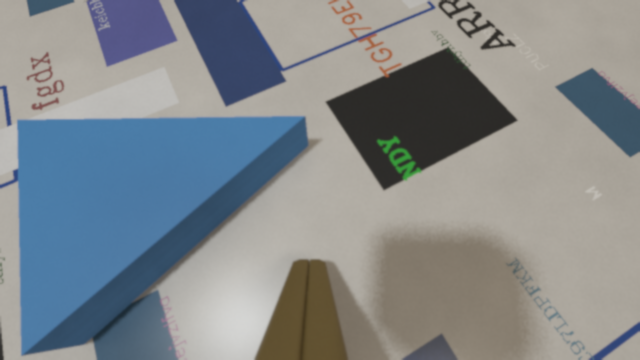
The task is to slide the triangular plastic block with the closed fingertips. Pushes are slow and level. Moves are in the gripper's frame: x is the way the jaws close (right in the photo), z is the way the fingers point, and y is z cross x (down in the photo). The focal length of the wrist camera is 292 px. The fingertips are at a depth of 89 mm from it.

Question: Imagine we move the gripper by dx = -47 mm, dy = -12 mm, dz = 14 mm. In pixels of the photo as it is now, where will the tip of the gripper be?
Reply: [170, 206]

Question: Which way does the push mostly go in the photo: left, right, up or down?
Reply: left

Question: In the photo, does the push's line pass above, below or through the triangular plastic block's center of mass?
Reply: Through it

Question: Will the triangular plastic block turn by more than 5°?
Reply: No
